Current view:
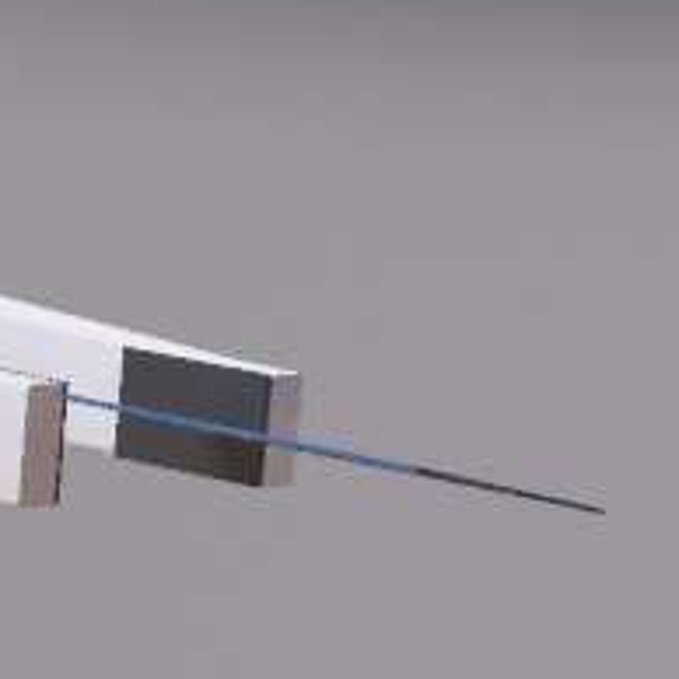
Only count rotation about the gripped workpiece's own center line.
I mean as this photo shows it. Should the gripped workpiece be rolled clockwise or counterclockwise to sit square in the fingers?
counterclockwise
